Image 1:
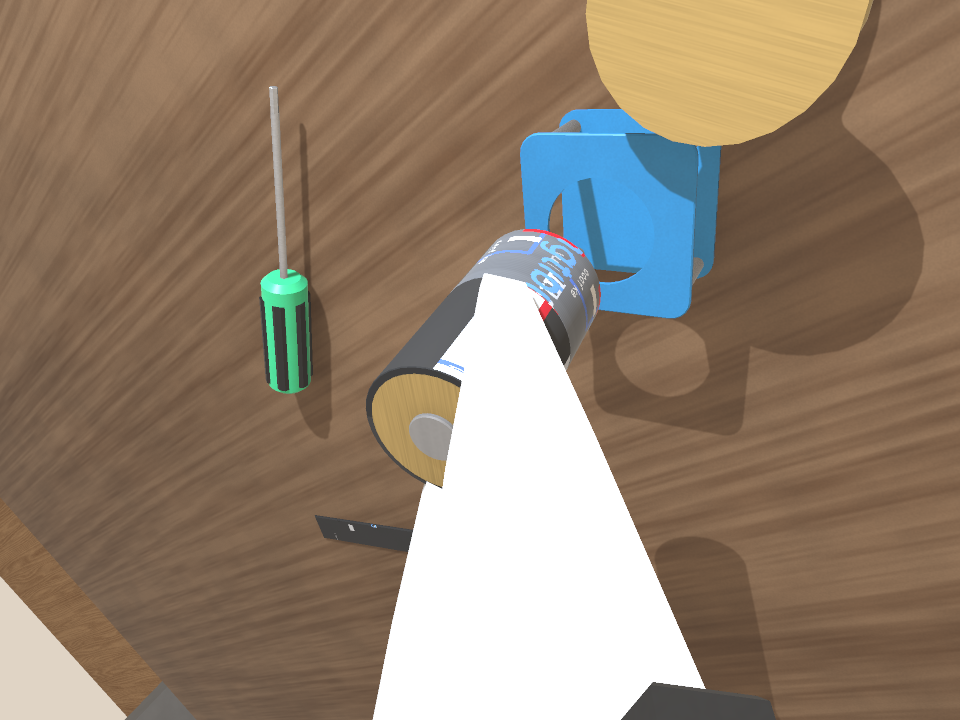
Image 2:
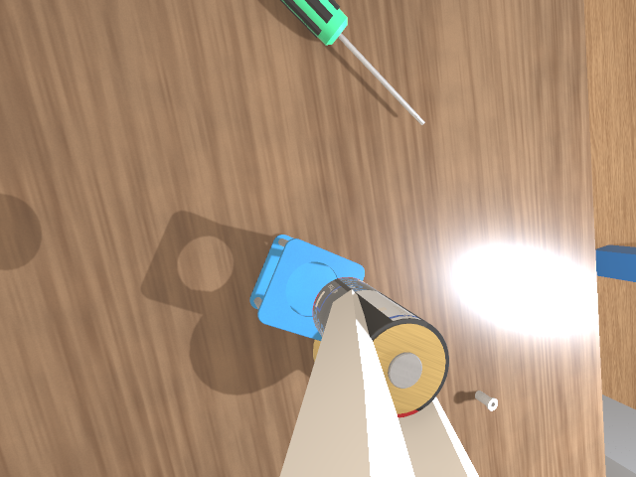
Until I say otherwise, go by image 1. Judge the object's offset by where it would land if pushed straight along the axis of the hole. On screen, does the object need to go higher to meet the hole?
No
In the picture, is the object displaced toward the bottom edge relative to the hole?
No
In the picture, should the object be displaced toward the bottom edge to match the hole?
Yes
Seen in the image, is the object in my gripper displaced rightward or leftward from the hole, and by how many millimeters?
Leftward, 1 mm
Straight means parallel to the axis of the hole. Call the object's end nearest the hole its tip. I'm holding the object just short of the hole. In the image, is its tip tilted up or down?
Up
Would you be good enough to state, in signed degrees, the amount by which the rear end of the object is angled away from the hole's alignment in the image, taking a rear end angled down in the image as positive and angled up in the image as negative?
+5°
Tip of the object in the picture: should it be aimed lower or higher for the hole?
lower
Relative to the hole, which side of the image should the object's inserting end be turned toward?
Right
